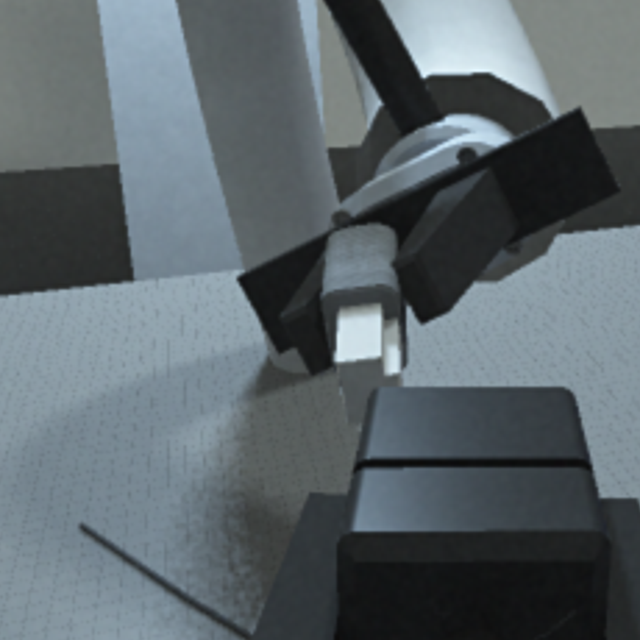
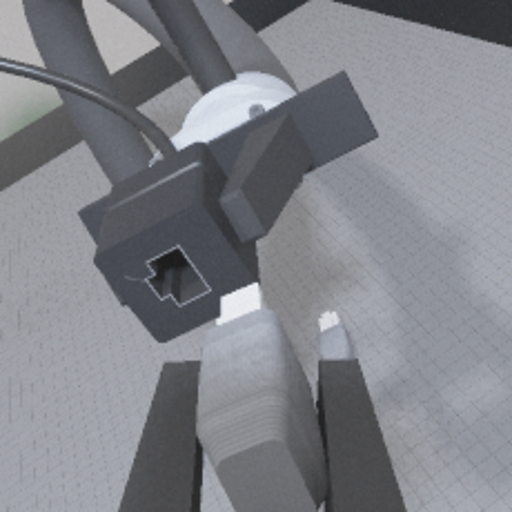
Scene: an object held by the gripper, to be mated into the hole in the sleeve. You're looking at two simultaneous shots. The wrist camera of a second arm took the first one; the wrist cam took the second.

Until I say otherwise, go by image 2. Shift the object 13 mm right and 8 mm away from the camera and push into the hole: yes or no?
No. That move goes the wrong way. Swing the object's back end 11° away from the camera, pivoting on its leading end. Turn it 7° counterclockwise, as seen from its back end. Shift the object 13 mm left and 8 mm away from the camera. Then push it straight in.
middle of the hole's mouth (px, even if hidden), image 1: (471, 480)
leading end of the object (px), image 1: (364, 392)
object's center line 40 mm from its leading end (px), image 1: (367, 258)
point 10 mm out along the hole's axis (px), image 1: (470, 438)
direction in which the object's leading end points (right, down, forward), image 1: [0.13, 0.46, -0.88]
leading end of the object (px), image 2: (253, 318)
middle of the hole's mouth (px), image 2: (179, 276)
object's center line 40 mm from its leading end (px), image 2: (266, 480)
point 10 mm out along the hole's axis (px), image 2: (176, 308)
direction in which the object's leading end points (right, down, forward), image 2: [-0.07, -0.23, 0.97]
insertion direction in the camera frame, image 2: [-0.08, -0.42, 0.91]
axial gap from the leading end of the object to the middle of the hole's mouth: 23 mm
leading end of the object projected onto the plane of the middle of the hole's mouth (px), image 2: (246, 242)
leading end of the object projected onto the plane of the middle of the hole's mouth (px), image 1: (344, 480)
